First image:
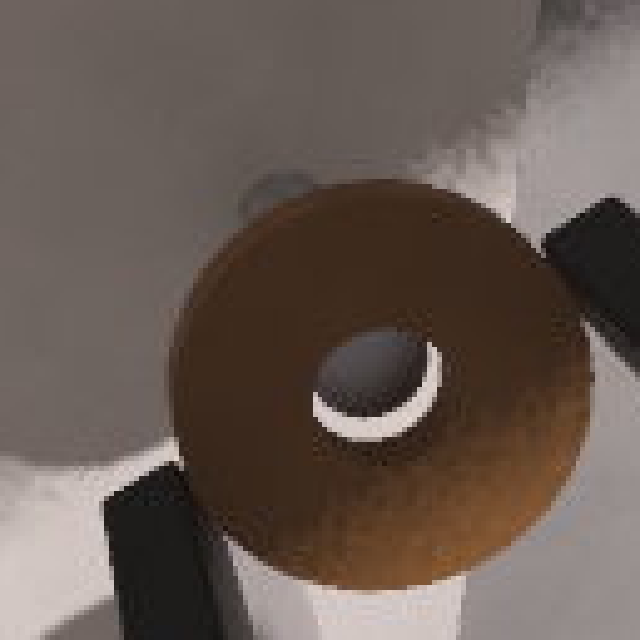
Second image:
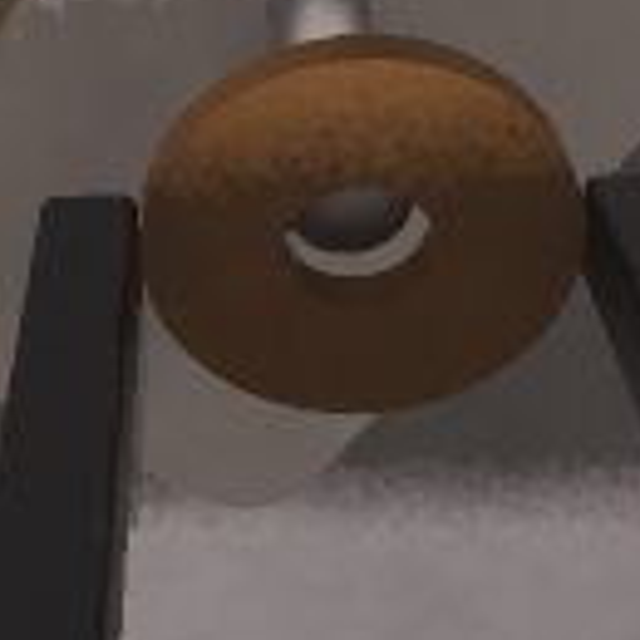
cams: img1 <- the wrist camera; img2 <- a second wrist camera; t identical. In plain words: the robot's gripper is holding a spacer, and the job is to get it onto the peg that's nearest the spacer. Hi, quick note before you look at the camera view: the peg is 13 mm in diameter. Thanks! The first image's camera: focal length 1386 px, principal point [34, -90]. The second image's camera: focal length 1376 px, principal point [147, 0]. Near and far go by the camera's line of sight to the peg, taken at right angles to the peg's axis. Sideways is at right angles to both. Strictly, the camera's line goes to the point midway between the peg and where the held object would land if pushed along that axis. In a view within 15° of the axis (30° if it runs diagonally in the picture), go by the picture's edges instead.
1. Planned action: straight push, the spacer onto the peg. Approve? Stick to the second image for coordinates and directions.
Yes. It's lined up and straight, so push it straight on.
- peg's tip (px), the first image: [367, 360]
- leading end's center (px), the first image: [370, 374]
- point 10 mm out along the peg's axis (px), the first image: [395, 409]
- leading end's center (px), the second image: [355, 218]
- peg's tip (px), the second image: [348, 202]
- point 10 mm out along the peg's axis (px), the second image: [358, 266]
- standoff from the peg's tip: 3 mm
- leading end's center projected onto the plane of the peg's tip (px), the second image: [352, 202]
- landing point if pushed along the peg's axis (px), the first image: [363, 362]
